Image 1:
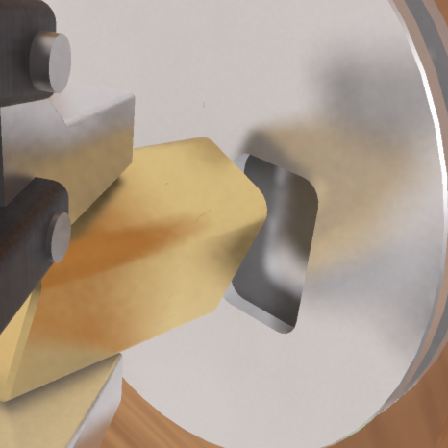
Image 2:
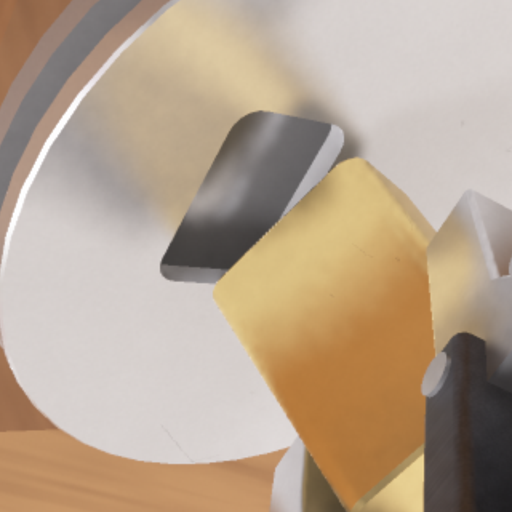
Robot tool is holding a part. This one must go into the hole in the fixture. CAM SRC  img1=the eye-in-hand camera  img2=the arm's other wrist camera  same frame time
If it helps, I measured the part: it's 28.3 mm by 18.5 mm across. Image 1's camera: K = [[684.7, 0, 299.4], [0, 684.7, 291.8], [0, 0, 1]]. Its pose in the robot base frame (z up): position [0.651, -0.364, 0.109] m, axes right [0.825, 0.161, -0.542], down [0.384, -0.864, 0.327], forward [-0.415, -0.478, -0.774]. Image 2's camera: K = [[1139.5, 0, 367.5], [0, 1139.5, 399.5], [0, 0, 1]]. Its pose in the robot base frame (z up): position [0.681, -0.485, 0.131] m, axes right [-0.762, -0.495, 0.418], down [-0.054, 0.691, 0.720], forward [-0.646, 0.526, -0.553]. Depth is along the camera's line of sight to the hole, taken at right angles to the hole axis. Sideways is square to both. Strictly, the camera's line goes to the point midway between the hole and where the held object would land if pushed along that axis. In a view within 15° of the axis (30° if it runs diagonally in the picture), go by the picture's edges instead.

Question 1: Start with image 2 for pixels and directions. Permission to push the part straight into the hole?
No. Roll the part 22° counterclockwise, as seen from its rear end. Shift the part 3 mm left and 7 mm closer to the camera. Then push it straight in.

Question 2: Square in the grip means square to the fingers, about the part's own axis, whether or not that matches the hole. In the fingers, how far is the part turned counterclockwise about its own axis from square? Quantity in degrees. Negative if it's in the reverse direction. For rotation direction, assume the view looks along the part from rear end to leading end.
-22
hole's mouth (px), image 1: (263, 246)
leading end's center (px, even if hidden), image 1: (207, 228)
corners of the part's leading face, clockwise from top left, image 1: (203, 132), (272, 204), (210, 315), (152, 249)
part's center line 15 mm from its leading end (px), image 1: (136, 250)
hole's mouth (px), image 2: (251, 204)
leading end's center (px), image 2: (310, 245)
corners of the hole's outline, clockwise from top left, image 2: (242, 106), (353, 128), (259, 286), (150, 279)
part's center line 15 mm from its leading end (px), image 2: (363, 319)
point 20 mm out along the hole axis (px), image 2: (321, 304)
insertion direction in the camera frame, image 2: [-0.49, -0.72, 0.49]
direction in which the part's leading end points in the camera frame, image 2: [-0.49, -0.72, 0.49]
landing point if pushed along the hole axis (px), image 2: (291, 218)
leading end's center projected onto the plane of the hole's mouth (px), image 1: (231, 221)
